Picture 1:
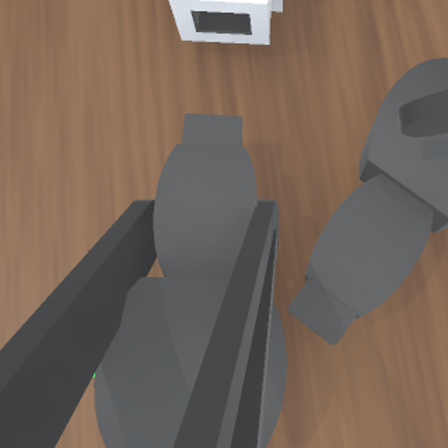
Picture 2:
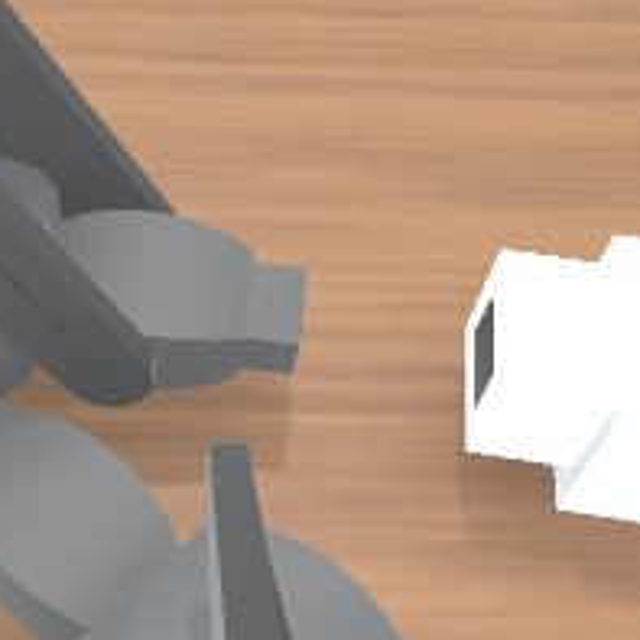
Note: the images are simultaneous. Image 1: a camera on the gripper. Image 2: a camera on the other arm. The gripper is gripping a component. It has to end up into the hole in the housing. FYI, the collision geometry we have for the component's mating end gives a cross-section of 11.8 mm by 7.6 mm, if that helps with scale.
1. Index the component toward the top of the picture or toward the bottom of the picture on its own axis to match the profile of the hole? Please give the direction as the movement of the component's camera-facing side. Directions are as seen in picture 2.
up
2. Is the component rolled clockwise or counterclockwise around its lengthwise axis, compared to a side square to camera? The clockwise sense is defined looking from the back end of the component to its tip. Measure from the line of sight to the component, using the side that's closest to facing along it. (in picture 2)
counterclockwise
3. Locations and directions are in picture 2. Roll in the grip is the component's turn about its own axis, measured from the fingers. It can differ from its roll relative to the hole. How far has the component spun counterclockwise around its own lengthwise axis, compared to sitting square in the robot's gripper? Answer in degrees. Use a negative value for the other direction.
-10
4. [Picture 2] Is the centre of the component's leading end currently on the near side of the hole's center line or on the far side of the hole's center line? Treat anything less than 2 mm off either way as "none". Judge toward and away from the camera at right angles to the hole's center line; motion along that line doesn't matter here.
none
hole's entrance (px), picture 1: [222, 23]
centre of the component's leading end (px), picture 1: [214, 121]
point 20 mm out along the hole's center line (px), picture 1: [216, 104]
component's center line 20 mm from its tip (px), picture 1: [208, 213]
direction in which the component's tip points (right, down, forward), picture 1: [-0.01, -0.95, 0.31]
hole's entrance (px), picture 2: [483, 350]
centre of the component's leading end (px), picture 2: [299, 322]
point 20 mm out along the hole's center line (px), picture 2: [330, 327]
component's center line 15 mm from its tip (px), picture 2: [185, 306]
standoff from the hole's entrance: 24.1 mm
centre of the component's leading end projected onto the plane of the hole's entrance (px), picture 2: [484, 350]
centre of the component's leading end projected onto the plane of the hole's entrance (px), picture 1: [222, 23]
